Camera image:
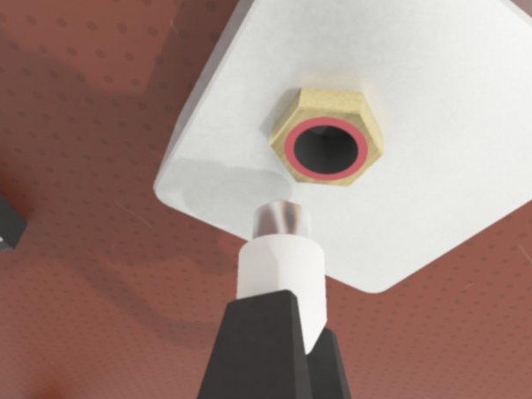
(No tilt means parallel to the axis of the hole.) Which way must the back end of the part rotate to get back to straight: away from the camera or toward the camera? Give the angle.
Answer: Toward the camera, 5°
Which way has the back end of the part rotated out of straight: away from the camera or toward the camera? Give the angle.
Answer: Away from the camera, 5°
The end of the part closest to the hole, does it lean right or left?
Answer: It leans left.
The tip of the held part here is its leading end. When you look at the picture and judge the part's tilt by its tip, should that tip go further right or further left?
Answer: The tip should go further right.
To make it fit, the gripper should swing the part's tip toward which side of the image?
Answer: Right
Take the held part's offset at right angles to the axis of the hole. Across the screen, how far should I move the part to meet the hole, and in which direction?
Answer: 8.8 mm to the right
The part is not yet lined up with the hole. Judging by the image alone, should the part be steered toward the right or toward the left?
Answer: Toward the right
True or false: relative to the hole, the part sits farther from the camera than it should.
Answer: True
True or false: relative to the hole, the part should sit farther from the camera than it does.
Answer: False
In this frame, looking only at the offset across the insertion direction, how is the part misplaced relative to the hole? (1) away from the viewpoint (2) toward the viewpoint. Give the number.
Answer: 1
